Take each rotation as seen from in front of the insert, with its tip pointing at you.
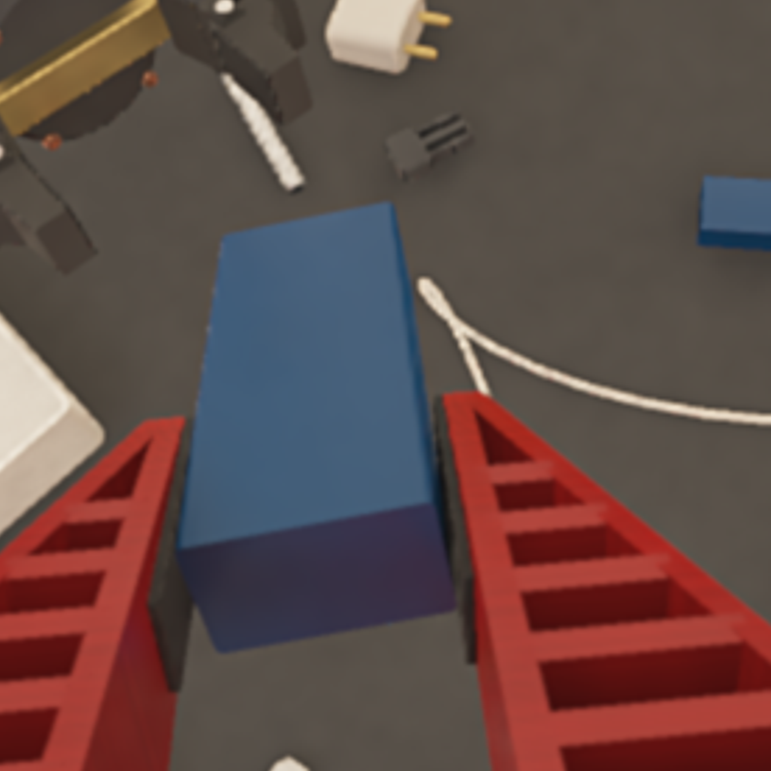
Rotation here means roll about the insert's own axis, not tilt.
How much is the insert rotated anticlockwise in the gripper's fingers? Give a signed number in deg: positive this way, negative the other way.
-7

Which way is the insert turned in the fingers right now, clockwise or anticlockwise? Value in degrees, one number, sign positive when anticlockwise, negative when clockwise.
-7
